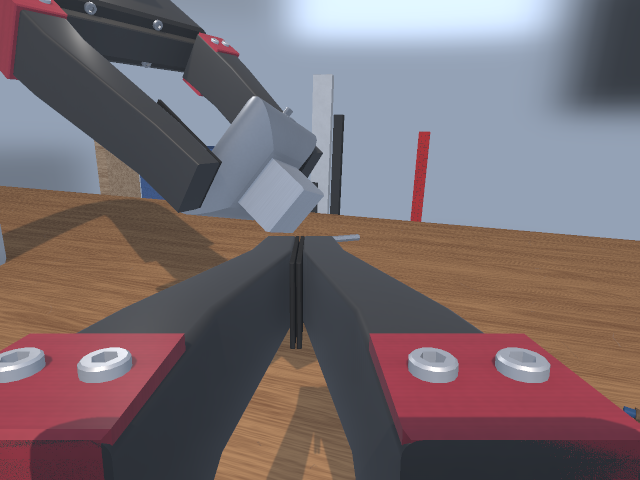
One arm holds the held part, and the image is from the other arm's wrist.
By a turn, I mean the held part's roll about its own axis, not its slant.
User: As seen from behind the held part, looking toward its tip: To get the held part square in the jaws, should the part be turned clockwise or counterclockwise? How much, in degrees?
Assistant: Clockwise, 18 degrees
